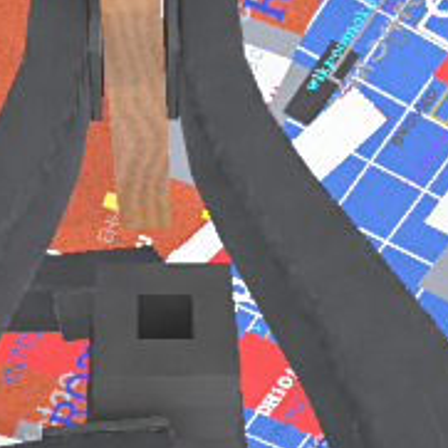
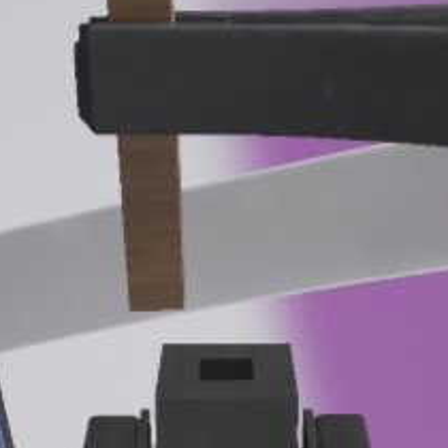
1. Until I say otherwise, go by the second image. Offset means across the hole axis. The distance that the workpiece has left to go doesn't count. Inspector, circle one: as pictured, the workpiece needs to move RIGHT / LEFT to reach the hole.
Right
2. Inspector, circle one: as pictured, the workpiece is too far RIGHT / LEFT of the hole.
Left
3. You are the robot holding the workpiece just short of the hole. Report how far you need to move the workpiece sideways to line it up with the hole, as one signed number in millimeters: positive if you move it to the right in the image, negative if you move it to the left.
+9.5 mm
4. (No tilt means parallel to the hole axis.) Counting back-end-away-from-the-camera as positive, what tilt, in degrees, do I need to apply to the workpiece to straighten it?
3 degrees
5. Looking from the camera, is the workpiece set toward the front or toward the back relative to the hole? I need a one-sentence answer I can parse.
It is set toward the front.
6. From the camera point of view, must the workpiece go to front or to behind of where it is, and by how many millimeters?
To behind, 2.3 mm
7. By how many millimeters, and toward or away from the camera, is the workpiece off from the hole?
2.3 mm toward the camera.
